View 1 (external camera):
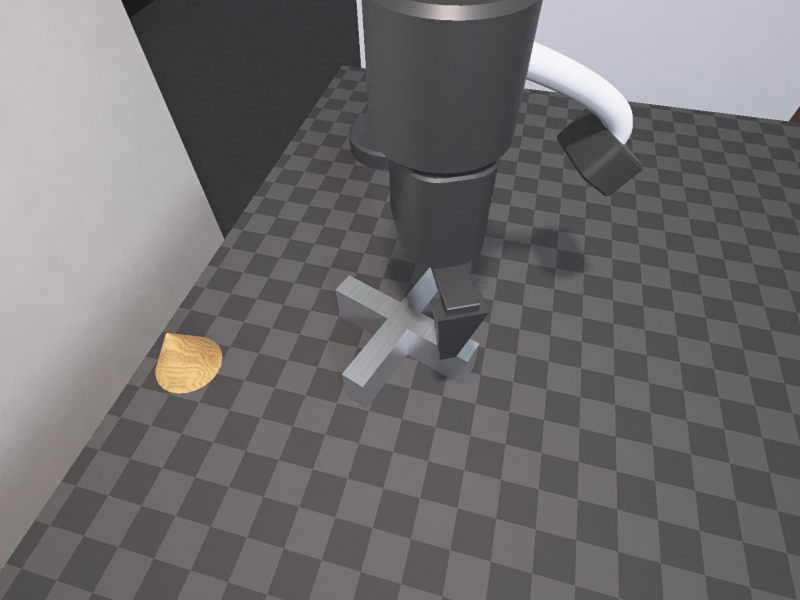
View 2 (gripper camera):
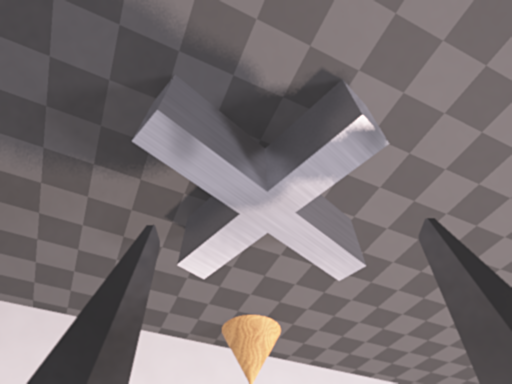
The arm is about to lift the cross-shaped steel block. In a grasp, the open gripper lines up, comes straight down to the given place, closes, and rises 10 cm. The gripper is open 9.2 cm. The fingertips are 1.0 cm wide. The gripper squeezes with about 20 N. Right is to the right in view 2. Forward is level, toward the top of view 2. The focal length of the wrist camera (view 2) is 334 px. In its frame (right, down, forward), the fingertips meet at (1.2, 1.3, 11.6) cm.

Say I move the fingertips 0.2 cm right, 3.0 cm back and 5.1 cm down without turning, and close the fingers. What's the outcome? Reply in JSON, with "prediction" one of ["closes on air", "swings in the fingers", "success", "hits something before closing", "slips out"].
{"prediction": "success"}

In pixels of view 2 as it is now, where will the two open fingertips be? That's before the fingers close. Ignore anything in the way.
(193, 204) and (369, 199)

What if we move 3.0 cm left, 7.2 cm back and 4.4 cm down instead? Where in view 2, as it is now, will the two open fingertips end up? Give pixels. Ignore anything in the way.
(145, 264) and (301, 261)

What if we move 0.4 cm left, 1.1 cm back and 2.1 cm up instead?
(136, 303) and (423, 297)
